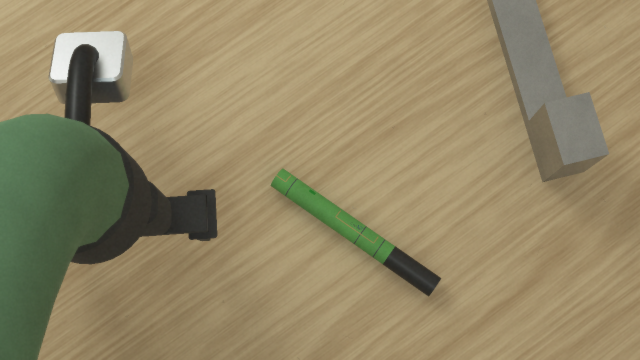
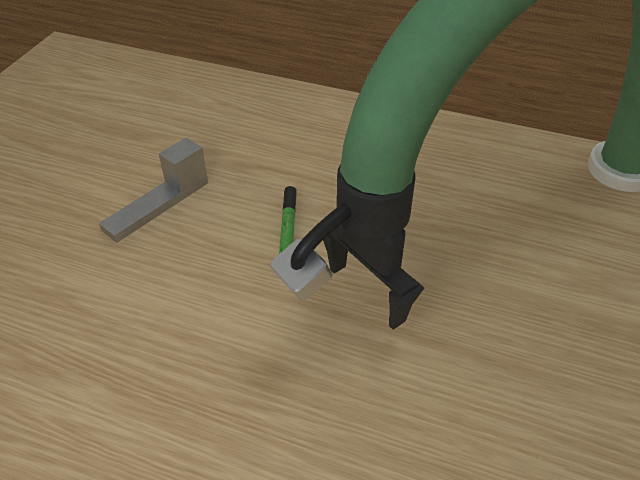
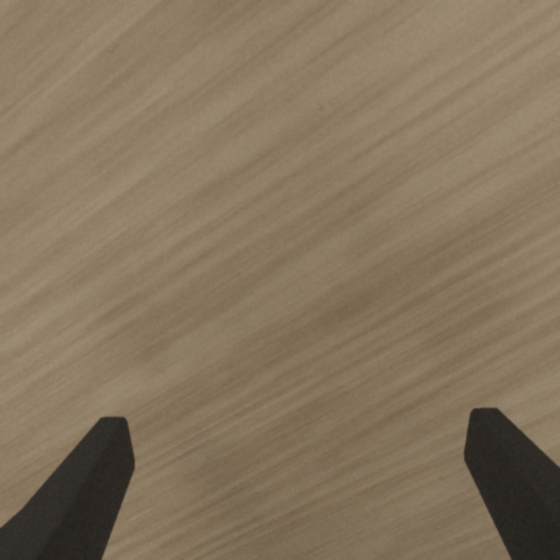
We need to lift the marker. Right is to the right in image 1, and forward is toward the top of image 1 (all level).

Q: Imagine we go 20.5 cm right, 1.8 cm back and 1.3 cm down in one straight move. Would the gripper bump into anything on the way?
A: No
